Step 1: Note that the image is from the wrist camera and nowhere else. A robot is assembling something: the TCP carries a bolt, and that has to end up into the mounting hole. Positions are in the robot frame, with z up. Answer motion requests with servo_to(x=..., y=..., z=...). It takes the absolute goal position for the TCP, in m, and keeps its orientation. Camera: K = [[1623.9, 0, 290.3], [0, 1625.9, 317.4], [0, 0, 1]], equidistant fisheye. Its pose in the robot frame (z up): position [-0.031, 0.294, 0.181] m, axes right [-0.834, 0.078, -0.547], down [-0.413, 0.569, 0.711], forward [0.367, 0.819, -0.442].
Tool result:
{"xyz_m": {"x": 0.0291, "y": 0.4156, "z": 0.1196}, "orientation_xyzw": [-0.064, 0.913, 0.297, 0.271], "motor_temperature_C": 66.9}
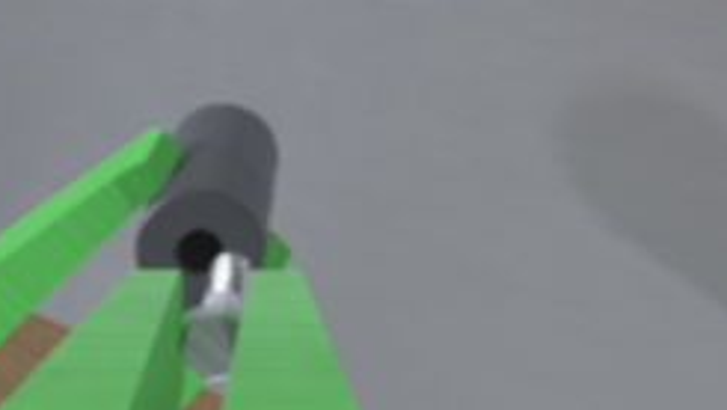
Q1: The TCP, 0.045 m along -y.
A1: servo_to(x=0.0291, y=0.3706, z=0.1196)
